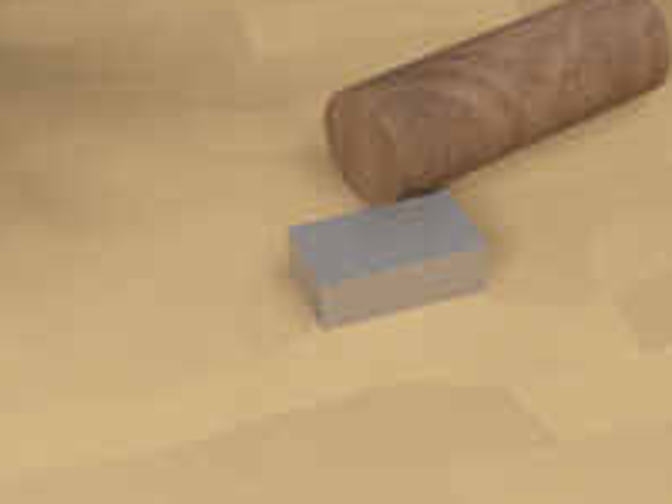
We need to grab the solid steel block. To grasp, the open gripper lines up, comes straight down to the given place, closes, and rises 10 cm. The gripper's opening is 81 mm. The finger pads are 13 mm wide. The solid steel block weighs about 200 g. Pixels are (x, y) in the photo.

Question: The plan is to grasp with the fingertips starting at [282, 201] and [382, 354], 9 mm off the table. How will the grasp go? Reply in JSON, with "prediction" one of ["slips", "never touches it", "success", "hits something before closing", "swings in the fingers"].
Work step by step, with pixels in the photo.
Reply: Way in: clear.
The fingers overlap it by 8 mm from their tips.
Width at the pads: 30 mm
Once gripped, the pads press on it head-on.
Weight: about 200 g
Center of mass: [387, 259], 18 mm horizontally from the middle of where it's gripped
The pads can hold that.
Answer: {"prediction": "success"}
